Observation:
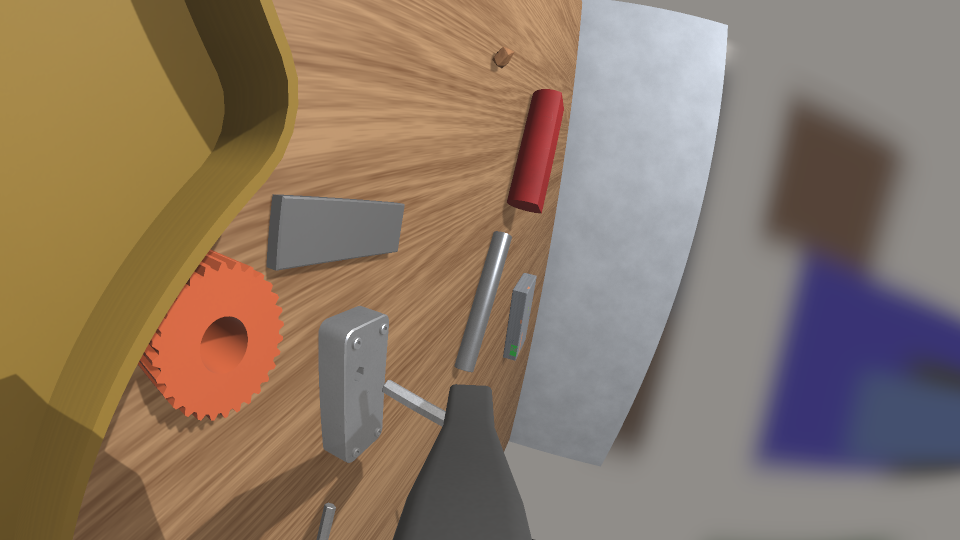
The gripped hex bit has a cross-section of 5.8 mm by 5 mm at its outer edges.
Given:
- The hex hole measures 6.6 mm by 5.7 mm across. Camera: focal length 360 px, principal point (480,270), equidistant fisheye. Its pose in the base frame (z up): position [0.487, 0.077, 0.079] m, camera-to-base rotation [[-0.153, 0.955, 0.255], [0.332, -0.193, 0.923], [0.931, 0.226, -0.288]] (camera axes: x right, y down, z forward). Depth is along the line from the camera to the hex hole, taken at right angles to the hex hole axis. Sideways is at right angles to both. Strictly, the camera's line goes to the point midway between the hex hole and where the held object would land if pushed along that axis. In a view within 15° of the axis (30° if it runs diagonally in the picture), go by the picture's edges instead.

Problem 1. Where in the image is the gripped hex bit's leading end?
(385,385)
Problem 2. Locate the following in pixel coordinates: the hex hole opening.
(359,374)
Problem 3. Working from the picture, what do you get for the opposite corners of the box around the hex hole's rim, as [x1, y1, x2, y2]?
[354, 366, 363, 381]
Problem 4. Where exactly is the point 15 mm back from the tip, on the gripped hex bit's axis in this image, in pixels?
(420,405)
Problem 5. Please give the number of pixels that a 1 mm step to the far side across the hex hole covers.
1.3
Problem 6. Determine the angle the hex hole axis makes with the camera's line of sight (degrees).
60
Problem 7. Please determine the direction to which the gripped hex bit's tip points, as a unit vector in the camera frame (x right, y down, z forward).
[-0.89, -0.39, 0.25]
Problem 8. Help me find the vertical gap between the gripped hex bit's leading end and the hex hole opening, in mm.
11.8
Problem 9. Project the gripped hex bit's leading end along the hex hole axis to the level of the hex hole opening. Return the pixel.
(360,374)
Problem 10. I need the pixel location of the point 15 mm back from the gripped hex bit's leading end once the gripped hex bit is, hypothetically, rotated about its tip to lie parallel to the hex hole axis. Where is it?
(422,400)
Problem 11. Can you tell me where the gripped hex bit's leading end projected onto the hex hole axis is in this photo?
(385,385)
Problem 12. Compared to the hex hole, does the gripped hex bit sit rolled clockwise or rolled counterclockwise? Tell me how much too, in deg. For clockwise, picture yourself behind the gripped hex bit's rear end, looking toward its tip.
Unclear from this view: probably between 26° clockwise and 4° counterclockwise. A closer look or another angle would help.
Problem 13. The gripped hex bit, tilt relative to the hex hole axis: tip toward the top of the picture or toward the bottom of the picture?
up
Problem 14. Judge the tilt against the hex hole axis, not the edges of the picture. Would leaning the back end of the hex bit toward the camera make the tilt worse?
No
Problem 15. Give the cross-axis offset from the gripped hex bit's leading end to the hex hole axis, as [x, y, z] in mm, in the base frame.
[-0.4, -0.5, 0.0]
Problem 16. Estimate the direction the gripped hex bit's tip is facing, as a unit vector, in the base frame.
[-0.17, 0.01, -0.99]
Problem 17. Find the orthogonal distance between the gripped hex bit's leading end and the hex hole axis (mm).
0.7
